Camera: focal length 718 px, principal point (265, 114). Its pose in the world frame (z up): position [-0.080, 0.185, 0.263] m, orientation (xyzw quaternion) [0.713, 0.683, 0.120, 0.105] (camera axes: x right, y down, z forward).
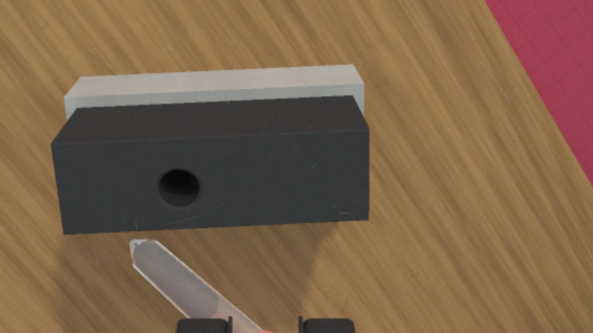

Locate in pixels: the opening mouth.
(178, 189)
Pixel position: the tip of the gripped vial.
(133, 243)
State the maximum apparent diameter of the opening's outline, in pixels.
41
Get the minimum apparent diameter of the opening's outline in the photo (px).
37
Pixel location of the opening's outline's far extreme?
(173, 207)
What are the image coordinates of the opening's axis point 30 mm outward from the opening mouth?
(168, 236)
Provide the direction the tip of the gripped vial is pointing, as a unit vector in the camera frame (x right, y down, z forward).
[-0.59, -0.26, 0.76]
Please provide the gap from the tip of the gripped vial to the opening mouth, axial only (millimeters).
11.0
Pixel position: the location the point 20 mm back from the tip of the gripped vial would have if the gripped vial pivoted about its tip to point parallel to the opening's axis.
(122, 279)
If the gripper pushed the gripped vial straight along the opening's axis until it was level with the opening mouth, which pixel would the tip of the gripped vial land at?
(138, 225)
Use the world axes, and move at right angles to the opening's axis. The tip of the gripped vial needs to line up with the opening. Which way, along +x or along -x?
-x
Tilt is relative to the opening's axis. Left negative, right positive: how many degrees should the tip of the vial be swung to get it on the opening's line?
33.2°
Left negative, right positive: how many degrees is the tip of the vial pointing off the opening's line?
-33.2°
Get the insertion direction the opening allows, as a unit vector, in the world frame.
[0.00, 0.00, -1.00]
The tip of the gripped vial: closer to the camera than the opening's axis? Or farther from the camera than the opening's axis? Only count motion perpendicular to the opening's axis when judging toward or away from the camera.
Farther
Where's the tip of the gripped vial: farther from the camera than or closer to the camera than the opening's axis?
Farther
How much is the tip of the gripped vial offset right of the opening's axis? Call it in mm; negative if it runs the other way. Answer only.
-9.0
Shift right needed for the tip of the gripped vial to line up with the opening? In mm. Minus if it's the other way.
+9.0
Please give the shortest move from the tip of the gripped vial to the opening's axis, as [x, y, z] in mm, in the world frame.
[-11.7, 13.3, 0.0]
